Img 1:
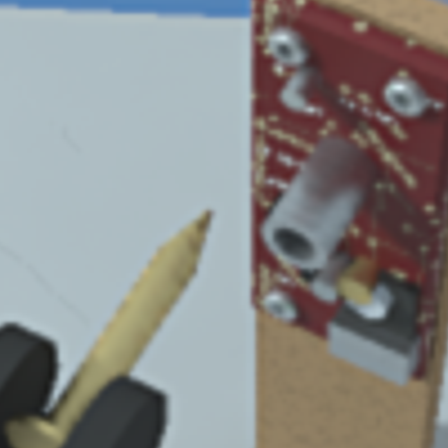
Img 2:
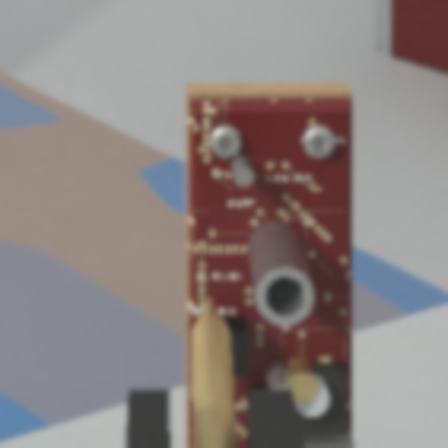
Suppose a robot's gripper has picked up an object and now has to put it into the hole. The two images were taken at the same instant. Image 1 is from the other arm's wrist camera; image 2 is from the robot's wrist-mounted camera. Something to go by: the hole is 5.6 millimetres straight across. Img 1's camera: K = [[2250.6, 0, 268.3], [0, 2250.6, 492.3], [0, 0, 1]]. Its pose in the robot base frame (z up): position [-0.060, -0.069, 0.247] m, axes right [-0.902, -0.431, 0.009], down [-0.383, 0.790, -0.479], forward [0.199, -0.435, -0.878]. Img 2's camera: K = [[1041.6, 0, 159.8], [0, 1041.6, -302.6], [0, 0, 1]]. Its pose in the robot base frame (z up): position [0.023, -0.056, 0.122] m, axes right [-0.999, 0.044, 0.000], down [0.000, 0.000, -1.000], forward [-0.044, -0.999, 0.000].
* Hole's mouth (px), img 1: (294,244)
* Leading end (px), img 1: (210,211)
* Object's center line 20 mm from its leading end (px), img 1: (120,346)
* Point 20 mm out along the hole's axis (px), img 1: (208,378)
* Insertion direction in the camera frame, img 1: [0.47, -0.77, 0.43]
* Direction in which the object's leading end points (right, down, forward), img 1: [0.49, -0.79, 0.37]
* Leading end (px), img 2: (209,300)
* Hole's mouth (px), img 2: (284,296)
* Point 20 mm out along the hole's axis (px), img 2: (304,389)
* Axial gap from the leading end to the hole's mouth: 0.2 mm
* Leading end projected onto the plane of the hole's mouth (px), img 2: (209,299)
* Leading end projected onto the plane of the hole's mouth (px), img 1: (210,210)
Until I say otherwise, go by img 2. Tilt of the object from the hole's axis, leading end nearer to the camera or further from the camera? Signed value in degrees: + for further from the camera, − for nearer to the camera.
-3.3
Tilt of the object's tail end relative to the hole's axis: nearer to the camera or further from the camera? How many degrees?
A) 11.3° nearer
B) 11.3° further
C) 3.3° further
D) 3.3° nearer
C
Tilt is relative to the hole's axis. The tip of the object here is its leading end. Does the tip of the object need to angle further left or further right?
Further left
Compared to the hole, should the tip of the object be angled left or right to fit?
Left.
